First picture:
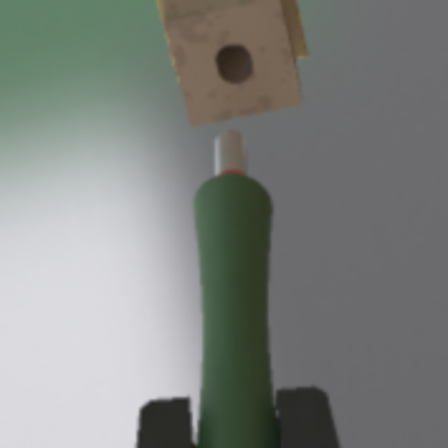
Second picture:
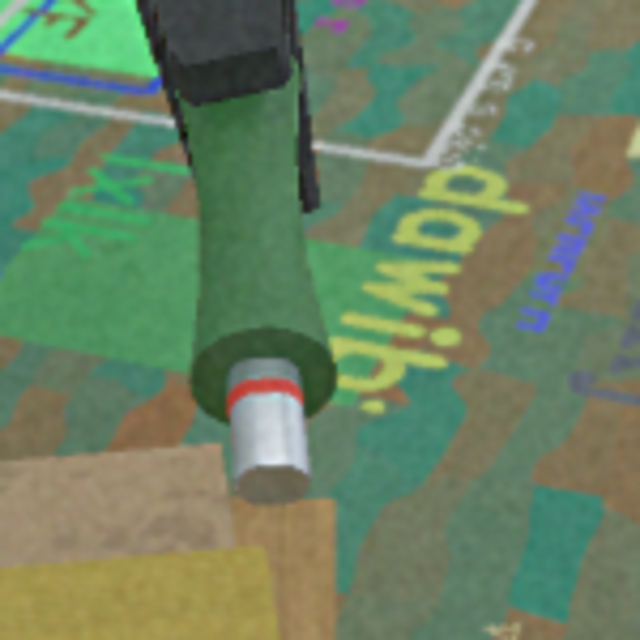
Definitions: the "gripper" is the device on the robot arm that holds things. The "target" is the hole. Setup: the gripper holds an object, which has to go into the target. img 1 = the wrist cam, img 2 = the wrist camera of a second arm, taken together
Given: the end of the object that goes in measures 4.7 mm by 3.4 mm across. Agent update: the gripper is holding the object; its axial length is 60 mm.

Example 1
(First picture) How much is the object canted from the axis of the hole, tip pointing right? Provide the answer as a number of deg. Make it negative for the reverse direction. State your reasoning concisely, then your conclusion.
Tip at (231, 145)
30 mm back along its center line: (236, 364)
If it were straight, that would be at (250, 349)
The difference has a component of 15.7 px left
At about 10.82 px/mm, that's 15.7 / 10.82 = 1.5 mm
Its rear end leans asin(1.5 / 30) = 3° that way, so its tip points right
Answer: +3
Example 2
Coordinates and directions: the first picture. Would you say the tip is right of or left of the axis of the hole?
left
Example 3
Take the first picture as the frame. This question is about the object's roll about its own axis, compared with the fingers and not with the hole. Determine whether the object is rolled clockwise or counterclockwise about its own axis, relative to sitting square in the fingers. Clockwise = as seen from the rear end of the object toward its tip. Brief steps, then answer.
Across its tip, its midline runs from (216, 148) to (246, 143)
Square in the fingers, that would run from (216, 146) to (246, 145)
So it's rolled about 8° counterclockwise
Answer: counterclockwise
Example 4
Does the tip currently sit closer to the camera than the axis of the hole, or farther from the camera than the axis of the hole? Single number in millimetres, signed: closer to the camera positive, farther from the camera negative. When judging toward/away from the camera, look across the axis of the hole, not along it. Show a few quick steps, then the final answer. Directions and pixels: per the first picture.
The first picture: tip at (231, 145), hole at (234, 64)
The second picture: tip at (272, 484), hole at (110, 537)
Let g be the gap along the axis, d the offset away from the first picture's camera, and s the offset to the right in the first picture
s ≈ -1.2 mm
In the first picture it looks 8.8 mm out along the axis: 0.56 g + 0.83 d + 0.01 s = 8.8
In the second picture it looks 10.0 mm across the axis (right is positive): 0.99 d + 0.12 s = 10.0
Solving: g = 0.5 mm, d = 10.2 mm
Answer: -10.2
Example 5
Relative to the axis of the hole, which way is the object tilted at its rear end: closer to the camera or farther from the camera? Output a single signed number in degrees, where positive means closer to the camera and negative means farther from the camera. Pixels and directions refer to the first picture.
-3
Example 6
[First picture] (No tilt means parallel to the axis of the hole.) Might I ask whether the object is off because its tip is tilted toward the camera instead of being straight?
Yes
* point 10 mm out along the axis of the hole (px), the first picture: (240, 120)
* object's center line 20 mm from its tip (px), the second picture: (255, 278)
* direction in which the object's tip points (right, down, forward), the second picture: [0.01, 0.44, -0.90]
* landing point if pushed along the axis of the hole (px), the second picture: (273, 491)
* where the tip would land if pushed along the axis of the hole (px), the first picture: (231, 142)
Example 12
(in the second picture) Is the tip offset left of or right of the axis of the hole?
right
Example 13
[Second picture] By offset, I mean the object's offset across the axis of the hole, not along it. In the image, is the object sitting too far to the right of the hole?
Yes
